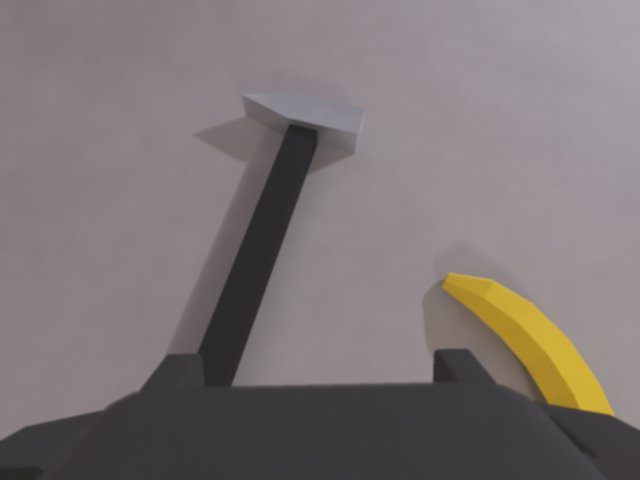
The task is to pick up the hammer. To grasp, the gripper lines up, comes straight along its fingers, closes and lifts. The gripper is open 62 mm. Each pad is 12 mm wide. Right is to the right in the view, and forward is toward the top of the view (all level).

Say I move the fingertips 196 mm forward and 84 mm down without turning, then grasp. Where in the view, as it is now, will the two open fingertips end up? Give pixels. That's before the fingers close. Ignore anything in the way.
[272, 78] and [367, 77]

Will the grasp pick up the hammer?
No.
